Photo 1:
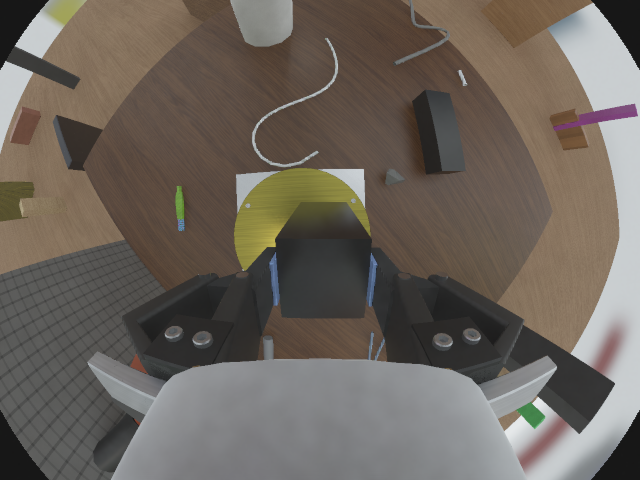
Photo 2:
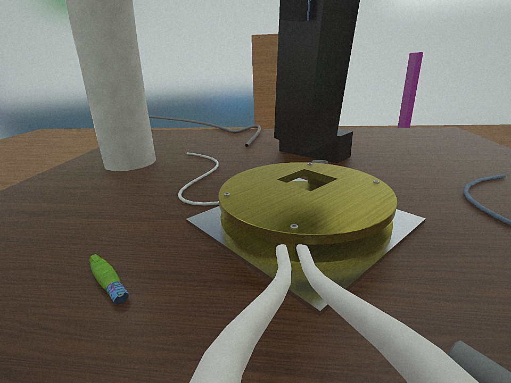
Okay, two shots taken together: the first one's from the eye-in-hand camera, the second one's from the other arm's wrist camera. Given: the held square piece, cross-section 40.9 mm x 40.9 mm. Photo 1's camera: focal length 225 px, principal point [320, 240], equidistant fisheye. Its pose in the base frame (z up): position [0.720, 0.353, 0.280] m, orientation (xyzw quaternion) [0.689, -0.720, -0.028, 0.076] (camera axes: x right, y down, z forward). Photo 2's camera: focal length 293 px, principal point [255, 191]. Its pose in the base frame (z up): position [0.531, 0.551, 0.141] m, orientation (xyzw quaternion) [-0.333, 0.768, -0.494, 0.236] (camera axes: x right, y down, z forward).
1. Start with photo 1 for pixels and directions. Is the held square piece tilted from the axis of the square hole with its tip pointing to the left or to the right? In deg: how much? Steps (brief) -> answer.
Tip at [323, 224]
50 mm back along its center line: [323, 240]
If it were straight, that would be at [329, 229]
The difference has a component of 6.1 px to the left
At about 1.42 px/mm, that's 6.1 / 1.42 = 4.3 mm
Its rear end leans asin(4.3 / 50) = 5° that way, so its tip points to the right
Final answer: right, 5°
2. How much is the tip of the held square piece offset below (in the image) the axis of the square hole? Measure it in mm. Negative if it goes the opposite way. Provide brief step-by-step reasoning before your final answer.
Tip at [323, 224], square hole at [320, 225]
Gap along the axis ≈ 39.2 mm
Pushed straight in, it lands at [320, 221]
Its miss has a component of 4.2 px toward the top of the picture
Scale that way ≈ 0.91 px/mm
Offset = 4.2 / 0.91 = 4.6 mm
Final answer: -4.6
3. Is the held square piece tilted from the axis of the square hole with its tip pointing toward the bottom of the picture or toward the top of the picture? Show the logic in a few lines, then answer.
Tip at [323, 224]
50 mm back along its center line: [323, 240]
If it were straight, that would be at [329, 229]
The difference has a component of 11.4 px toward the bottom of the picture
At about 1.42 px/mm, that's 11.4 / 1.42 = 8.0 mm
Its rear end leans asin(8.0 / 50) = 9° that way, so its tip points toward the top of the picture
Final answer: up
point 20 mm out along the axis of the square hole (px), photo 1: [322, 227]
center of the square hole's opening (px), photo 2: [307, 179]
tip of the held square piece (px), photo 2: [304, 139]
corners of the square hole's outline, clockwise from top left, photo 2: [276, 179], [304, 168], [338, 178], [310, 191]
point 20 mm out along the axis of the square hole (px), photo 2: [307, 159]
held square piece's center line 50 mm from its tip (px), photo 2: [310, 83]
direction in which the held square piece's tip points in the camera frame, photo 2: [0.00, 0.83, 0.56]
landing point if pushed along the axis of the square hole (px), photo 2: [303, 177]
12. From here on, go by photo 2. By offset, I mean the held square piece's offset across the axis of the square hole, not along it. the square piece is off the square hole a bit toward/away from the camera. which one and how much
away, 2.8 mm
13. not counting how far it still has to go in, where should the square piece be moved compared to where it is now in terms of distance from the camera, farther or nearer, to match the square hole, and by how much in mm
nearer, 2.8 mm
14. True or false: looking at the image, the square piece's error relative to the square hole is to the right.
False
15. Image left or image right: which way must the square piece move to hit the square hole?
Image right
